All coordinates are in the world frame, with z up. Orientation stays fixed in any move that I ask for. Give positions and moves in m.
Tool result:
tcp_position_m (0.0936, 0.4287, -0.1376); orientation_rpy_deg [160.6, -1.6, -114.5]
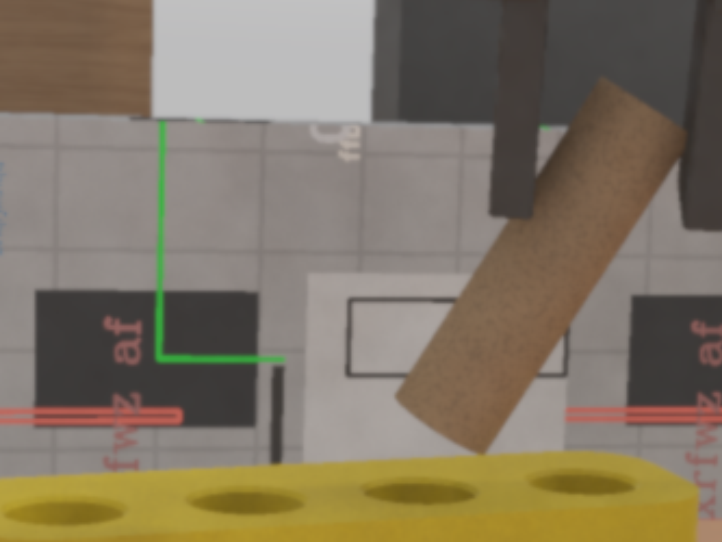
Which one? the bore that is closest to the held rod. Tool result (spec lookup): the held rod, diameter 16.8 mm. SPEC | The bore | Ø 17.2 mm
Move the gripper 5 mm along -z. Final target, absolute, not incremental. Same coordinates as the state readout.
(0.0936, 0.4287, -0.1426)
